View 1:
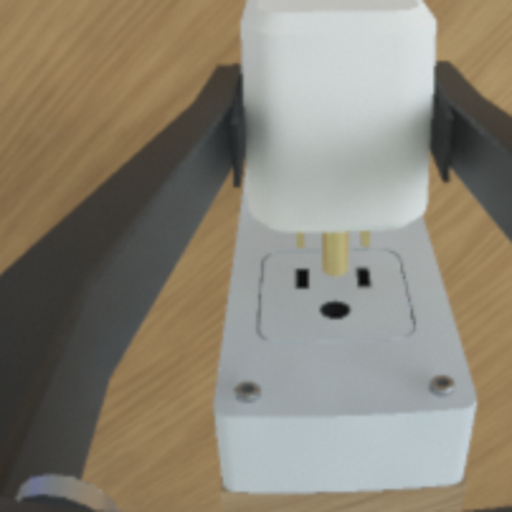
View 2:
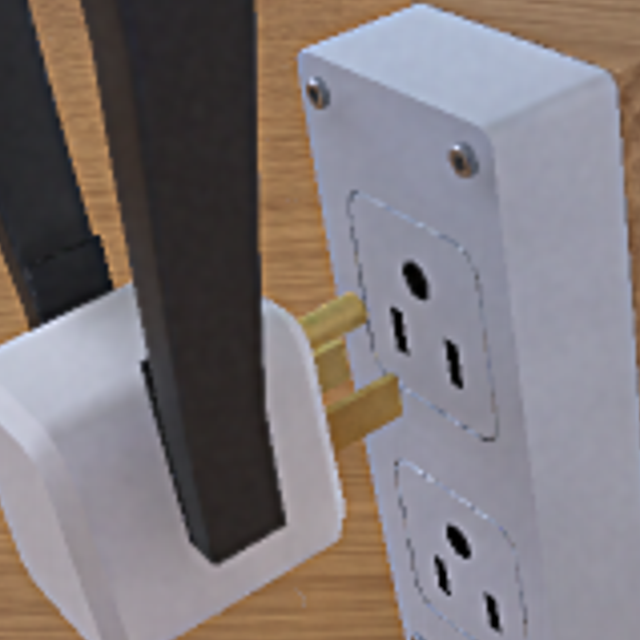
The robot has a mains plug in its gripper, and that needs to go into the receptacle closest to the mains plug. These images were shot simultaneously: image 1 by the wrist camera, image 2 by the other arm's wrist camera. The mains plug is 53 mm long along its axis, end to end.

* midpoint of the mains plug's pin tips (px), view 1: [333, 254]
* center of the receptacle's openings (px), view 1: [333, 292]
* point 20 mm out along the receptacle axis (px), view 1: [334, 207]
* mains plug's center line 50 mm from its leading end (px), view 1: [334, 2]
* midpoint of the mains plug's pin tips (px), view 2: [365, 343]
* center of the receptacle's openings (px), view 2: [421, 316]
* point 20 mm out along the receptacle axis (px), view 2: [305, 379]
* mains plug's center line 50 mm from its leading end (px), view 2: [48, 514]
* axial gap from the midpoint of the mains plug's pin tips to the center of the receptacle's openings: 9.7 mm
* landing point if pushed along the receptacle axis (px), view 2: [421, 314]
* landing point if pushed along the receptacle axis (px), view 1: [333, 294]
